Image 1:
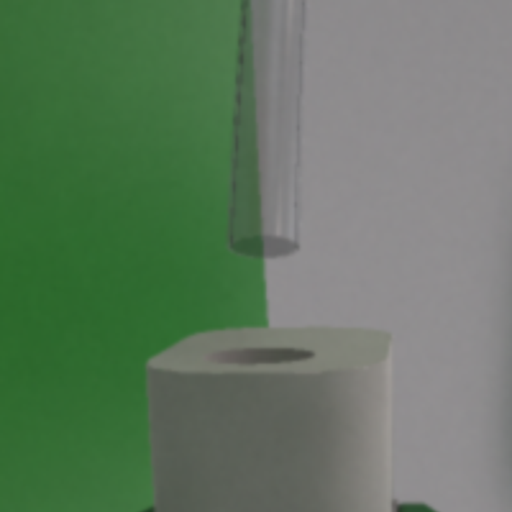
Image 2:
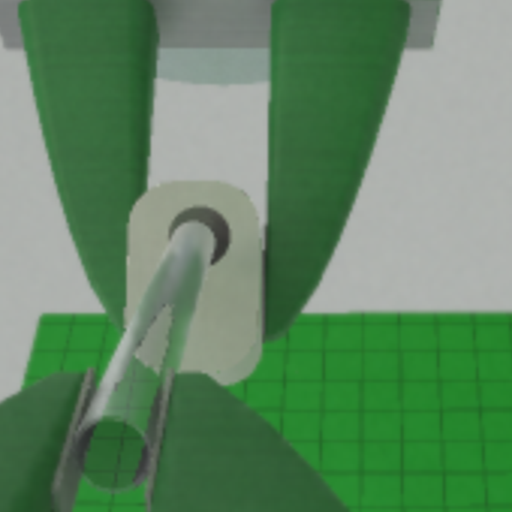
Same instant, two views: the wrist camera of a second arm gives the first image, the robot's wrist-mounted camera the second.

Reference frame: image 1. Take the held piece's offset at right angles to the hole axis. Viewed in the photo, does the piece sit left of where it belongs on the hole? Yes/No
No

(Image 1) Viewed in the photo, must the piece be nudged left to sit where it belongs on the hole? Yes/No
Yes

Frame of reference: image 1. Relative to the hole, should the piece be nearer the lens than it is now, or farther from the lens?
Nearer

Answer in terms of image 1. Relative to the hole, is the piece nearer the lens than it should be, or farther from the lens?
Farther

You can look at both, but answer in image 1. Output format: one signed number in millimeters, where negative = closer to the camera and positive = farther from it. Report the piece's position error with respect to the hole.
3.3

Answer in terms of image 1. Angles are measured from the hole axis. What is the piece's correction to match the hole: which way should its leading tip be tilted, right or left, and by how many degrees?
Right, 3 degrees

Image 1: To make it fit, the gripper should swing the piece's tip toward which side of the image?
Right

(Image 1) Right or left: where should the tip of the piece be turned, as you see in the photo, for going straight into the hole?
right

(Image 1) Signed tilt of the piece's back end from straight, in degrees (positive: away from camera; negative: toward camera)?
+22°

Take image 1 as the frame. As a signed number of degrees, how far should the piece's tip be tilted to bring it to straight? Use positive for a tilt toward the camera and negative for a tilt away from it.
-22°

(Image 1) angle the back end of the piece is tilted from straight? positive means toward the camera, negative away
-22°
